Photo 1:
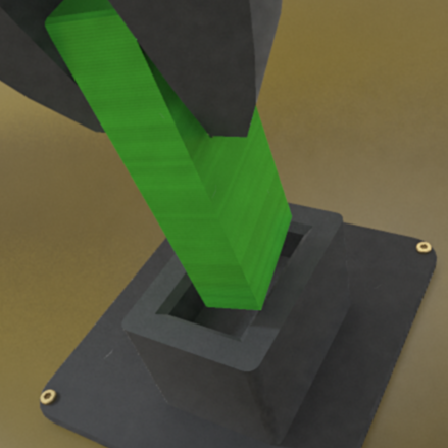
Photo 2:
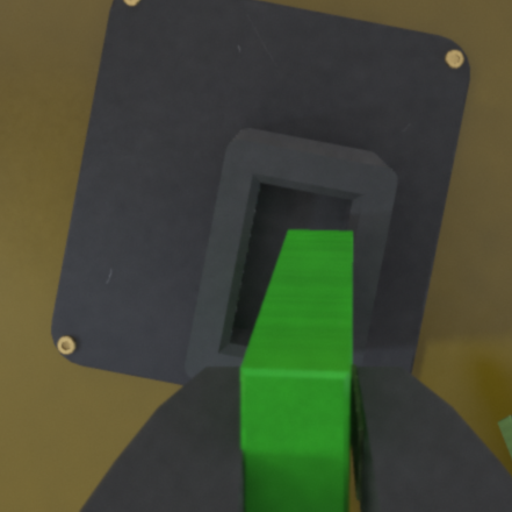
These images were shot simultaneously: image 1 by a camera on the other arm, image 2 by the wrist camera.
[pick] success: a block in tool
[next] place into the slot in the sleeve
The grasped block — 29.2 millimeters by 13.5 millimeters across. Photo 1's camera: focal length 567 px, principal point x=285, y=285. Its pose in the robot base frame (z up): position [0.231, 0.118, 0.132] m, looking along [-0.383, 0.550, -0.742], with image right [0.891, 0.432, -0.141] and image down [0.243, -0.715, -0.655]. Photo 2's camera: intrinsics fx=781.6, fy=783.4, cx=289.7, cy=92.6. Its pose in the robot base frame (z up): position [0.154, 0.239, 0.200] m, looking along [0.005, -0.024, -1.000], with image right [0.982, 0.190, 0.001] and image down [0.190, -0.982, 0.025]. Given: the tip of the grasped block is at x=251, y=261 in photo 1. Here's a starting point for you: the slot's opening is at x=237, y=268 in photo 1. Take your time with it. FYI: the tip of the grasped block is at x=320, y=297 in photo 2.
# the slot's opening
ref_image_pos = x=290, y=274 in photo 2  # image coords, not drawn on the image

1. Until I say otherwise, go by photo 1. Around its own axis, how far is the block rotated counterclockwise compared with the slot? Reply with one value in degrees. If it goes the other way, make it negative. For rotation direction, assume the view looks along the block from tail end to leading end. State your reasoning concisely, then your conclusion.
Across its leading end, its midline runs from x=229, y=260 to x=275, y=262
Matched to the slot, that would run from x=230, y=257 to x=273, y=266
So it's rolled about 11° counterclockwise
Answer: +11

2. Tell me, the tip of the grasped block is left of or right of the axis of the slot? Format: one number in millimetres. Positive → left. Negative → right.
-3.9

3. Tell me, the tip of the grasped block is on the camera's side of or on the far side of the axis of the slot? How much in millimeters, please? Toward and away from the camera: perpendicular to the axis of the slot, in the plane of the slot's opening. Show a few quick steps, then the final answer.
Photo 1: leading end at x=251, y=261, slot at x=237, y=268
Photo 2: leading end at x=320, y=297, slot at x=290, y=274
Let g be the gap along the axis, d the offset away from photo 1's camera, and s the offset to the right in photo 1
s ≈ 3.9 mm
In photo 1 it looks 0.5 mm out along the axis: 0.71 g + 0.71 d - 0.01 s = 0.5
In photo 2 it looks 4.8 mm out along the axis: 0.25 g - 0.85 d - 0.46 s = 4.8
Solving: g = 6.6 mm, d = -5.8 mm
Answer: camera's side, 5.8 mm

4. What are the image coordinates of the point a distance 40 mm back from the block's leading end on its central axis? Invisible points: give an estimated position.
x=192, y=124

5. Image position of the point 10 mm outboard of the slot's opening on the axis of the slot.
x=229, y=240

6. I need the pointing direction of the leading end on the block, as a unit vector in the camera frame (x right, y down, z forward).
[0.24, 0.62, 0.75]

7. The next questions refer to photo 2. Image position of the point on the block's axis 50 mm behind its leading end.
x=304, y=412

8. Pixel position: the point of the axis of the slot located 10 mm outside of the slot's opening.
x=291, y=286

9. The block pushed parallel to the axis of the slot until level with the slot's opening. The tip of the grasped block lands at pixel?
x=319, y=288

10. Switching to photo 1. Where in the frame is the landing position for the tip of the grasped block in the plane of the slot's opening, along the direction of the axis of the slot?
x=256, y=279
